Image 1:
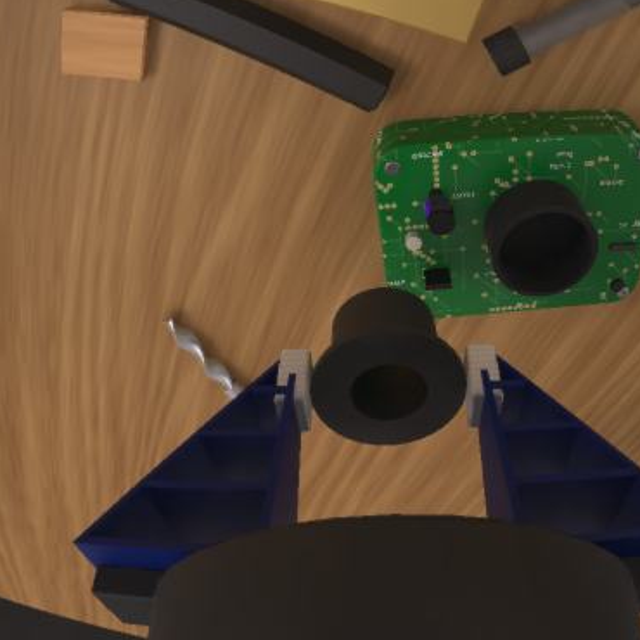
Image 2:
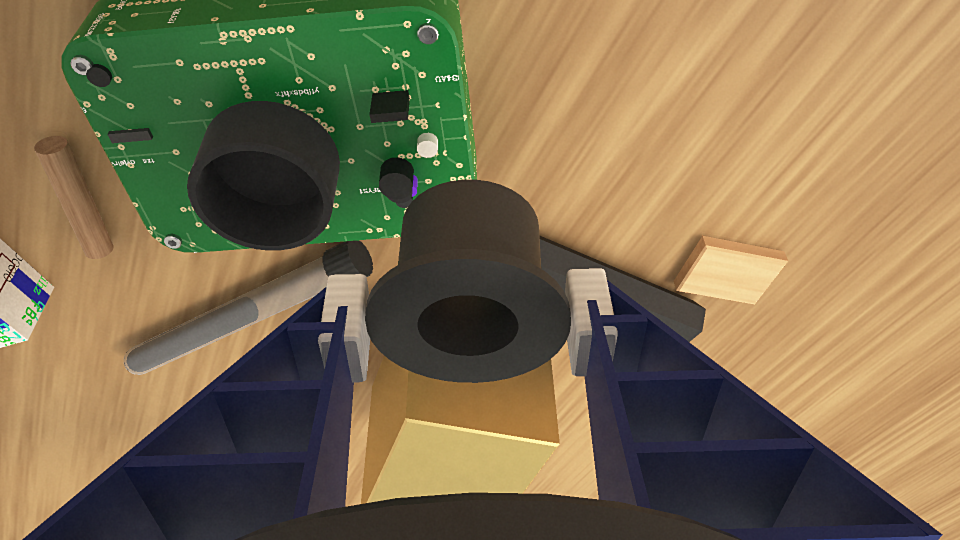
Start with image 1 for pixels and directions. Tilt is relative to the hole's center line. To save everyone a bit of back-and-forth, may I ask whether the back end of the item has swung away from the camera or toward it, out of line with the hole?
Toward

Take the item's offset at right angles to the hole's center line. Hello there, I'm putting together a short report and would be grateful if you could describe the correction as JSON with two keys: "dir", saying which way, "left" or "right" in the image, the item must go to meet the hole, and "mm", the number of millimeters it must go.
{"dir": "right", "mm": 44}

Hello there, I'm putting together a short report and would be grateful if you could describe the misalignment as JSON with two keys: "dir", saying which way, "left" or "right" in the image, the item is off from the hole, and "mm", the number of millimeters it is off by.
{"dir": "left", "mm": 44}

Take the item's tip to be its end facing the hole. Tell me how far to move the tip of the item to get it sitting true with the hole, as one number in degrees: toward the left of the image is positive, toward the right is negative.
-2°

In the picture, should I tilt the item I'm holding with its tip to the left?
No

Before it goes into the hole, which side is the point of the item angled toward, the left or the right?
It's angled toward the left.
